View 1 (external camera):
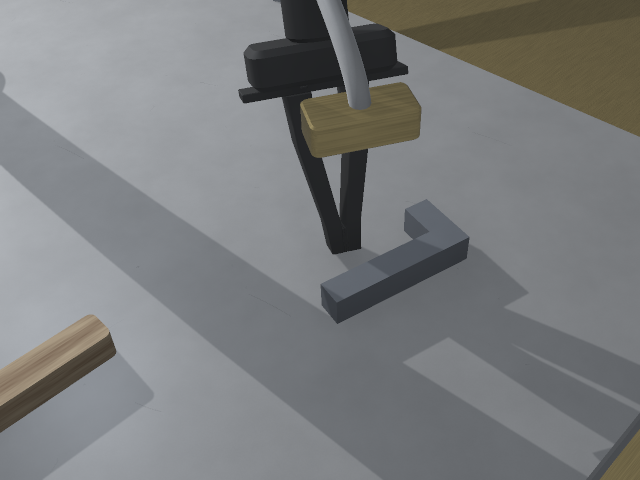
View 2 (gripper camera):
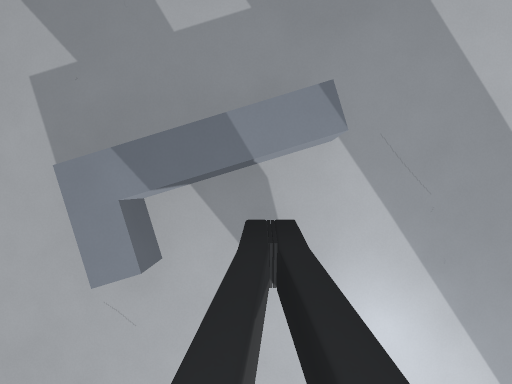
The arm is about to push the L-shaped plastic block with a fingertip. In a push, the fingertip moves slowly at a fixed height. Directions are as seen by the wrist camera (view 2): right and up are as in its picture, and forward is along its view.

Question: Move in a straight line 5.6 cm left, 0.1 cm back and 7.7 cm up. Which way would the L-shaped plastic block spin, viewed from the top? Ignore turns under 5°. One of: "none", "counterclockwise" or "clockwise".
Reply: counterclockwise
